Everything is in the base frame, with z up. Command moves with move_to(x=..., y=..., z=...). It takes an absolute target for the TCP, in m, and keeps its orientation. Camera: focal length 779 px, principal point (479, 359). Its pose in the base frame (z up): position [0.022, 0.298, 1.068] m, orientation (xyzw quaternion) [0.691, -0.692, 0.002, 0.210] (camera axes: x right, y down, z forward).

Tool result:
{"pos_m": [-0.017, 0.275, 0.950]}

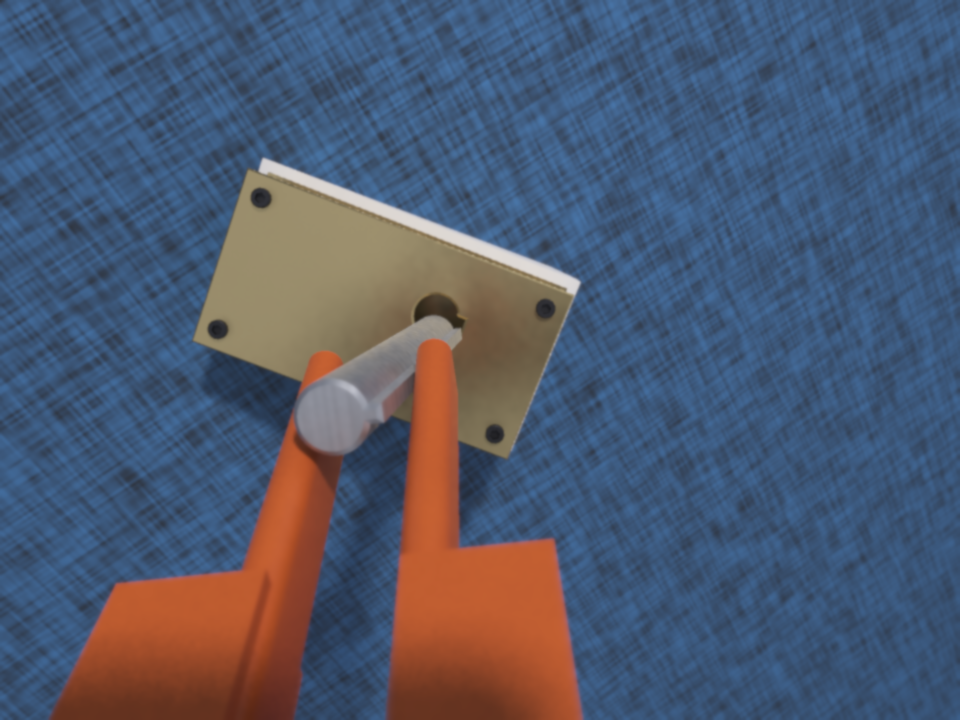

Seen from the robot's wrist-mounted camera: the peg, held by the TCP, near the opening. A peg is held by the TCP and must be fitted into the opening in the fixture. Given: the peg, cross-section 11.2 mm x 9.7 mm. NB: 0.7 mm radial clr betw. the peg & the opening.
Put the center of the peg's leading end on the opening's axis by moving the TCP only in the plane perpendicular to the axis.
move_to(x=-0.014, y=0.275, z=0.950)

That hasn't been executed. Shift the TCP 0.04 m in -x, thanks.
move_to(x=-0.057, y=0.275, z=0.950)
